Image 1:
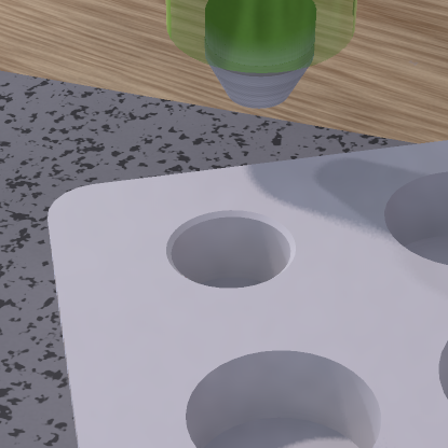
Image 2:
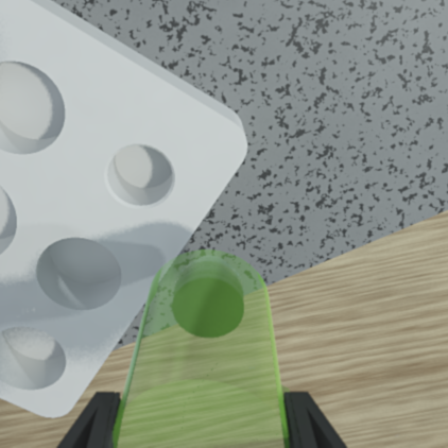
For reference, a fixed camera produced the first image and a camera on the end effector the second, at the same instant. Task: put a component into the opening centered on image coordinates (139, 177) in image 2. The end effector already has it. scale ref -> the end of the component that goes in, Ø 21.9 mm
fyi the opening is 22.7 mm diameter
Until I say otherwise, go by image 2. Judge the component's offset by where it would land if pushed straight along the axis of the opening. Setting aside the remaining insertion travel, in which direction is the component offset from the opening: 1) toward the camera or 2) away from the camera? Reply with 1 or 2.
2
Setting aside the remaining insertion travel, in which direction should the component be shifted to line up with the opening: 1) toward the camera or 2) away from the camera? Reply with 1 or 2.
1
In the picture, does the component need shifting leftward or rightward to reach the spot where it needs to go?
It needs shifting leftward.
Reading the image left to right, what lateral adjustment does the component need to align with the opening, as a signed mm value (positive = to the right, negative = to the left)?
-27.8 mm
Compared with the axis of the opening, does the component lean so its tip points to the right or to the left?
right
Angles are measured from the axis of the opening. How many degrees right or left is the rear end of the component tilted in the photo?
2.8° left.
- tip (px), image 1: (258, 91)
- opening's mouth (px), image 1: (230, 247)
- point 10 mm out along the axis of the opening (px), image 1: (229, 205)
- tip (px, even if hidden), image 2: (210, 271)
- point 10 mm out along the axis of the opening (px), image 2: (135, 189)
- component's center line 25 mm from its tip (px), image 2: (207, 322)
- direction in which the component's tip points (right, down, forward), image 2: [0.05, -0.31, 0.95]
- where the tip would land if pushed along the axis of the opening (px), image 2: (209, 252)
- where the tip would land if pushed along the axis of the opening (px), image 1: (258, 138)
